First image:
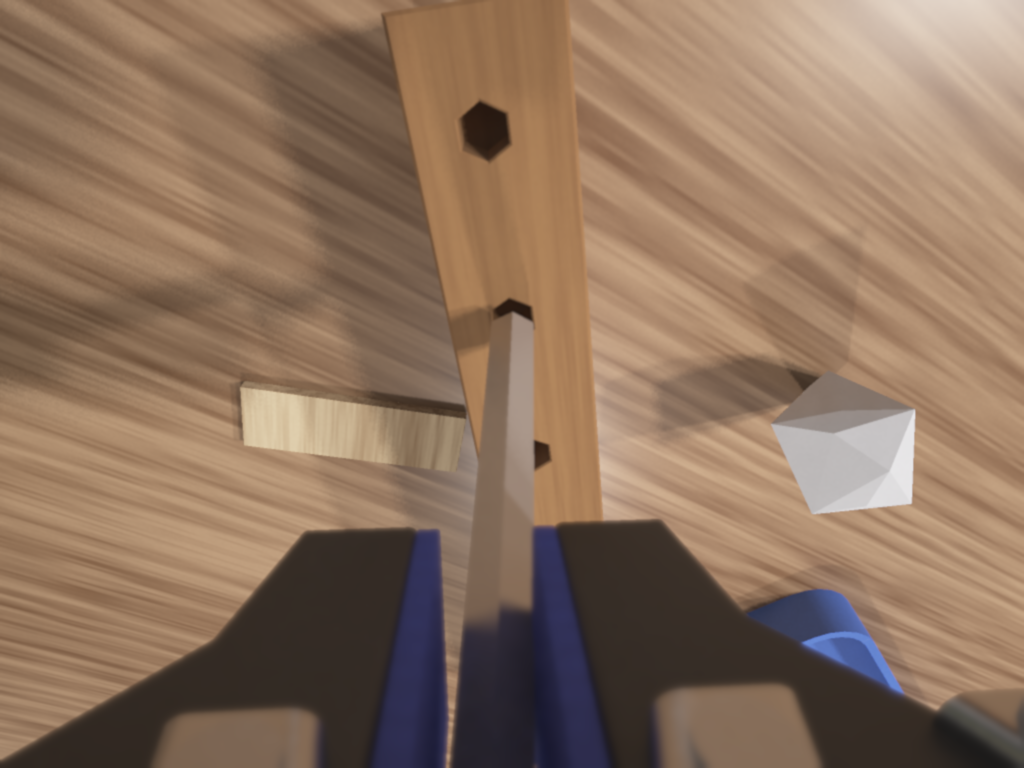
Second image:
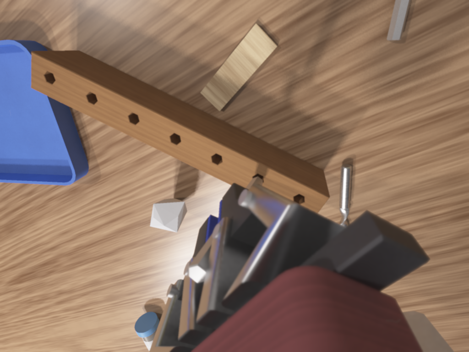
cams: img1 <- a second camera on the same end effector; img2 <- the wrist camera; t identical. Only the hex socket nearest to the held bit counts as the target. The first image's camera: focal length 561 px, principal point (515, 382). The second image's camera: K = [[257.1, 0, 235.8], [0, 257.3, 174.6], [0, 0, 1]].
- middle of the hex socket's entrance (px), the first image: (511, 320)
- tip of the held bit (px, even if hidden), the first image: (512, 330)
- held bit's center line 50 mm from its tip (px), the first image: (495, 717)
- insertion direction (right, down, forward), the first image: [-0.04, -0.53, 0.85]
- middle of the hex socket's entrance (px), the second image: (258, 179)
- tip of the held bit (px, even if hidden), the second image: (257, 181)
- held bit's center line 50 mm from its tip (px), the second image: (228, 226)
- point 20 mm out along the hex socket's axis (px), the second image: (253, 197)
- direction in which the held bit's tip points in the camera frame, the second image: [0.29, -0.31, 0.91]
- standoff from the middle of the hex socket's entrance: 3 mm
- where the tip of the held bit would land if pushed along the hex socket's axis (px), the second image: (258, 179)
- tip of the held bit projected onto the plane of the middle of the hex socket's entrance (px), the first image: (511, 320)
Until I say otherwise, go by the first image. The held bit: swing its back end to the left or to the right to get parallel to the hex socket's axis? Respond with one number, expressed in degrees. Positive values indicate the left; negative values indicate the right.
-4
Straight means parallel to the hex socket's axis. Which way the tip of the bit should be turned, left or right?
It should be turned to the left.
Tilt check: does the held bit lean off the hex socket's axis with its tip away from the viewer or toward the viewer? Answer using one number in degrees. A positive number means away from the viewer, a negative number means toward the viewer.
-8
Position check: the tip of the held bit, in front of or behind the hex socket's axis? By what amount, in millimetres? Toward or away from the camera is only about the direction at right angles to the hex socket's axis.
0 mm
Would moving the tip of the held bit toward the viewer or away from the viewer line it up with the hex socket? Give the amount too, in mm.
0 mm
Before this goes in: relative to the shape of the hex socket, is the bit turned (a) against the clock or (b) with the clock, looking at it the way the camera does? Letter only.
b
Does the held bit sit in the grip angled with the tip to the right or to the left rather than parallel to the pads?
right
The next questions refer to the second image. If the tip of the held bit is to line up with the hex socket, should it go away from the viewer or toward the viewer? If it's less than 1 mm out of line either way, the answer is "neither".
neither
